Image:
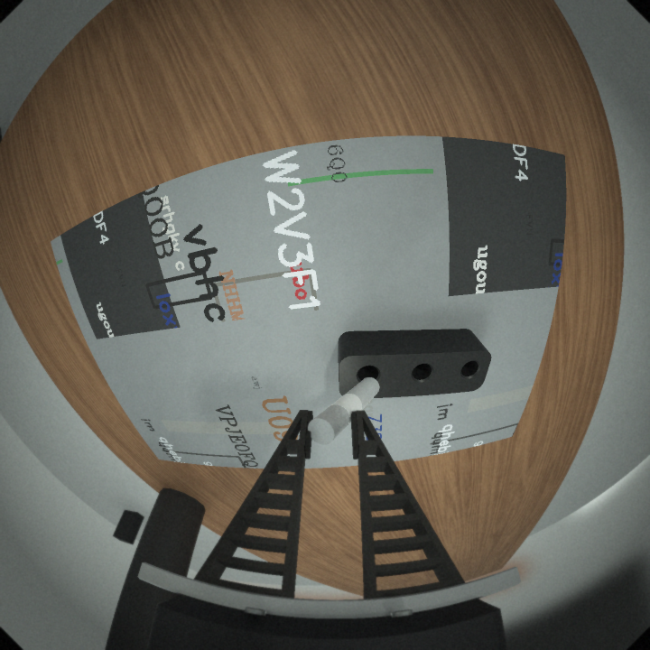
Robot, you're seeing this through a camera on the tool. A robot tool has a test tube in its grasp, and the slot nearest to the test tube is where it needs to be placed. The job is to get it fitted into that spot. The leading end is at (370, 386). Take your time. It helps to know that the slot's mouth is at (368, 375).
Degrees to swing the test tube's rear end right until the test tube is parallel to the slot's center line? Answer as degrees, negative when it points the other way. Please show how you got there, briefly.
Leading end at (370, 386)
50 mm back along its center line: (331, 422)
If it were straight, that would be at (381, 459)
The difference has a component of 42.9 px left
At about 2.45 px/mm, that's 42.9 / 2.45 = 17.5 mm
Its rear end leans asin(17.5 / 50) = 20° that way, so its leading end points right
=> 20
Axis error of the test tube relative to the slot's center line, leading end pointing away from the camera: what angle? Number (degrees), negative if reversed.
26
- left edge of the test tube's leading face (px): (362, 386)
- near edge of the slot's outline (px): (367, 367)
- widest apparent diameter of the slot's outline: 21 px
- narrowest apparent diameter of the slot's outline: 16 px
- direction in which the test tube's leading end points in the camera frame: [0.45, -0.09, 0.89]
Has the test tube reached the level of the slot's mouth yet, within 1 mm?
no
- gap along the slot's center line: 10.1 mm
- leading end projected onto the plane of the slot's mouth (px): (368, 375)
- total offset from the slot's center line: 0.1 mm
